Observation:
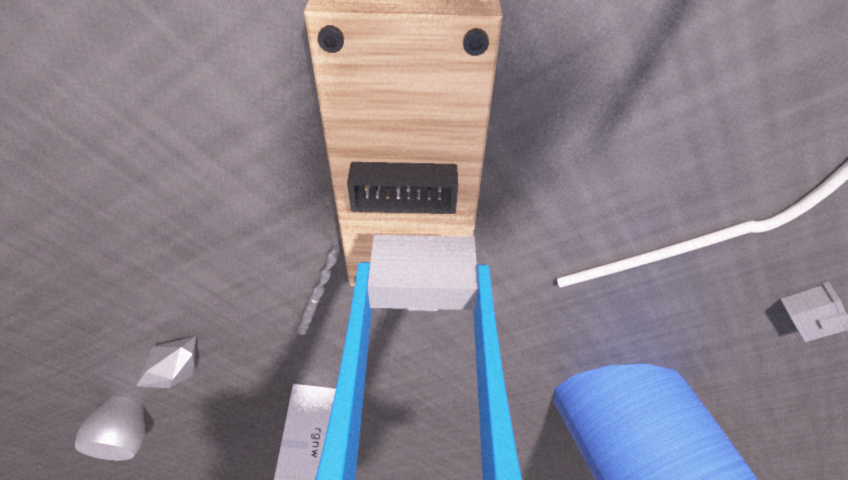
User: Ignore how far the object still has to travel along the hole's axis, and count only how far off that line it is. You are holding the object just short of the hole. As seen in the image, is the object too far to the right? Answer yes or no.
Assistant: Yes

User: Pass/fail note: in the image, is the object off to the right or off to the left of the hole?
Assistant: Off to the right

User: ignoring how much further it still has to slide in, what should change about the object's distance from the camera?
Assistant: make it closer

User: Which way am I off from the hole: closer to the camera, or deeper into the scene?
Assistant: Deeper into the scene.

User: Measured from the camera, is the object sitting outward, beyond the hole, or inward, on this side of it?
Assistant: Outward
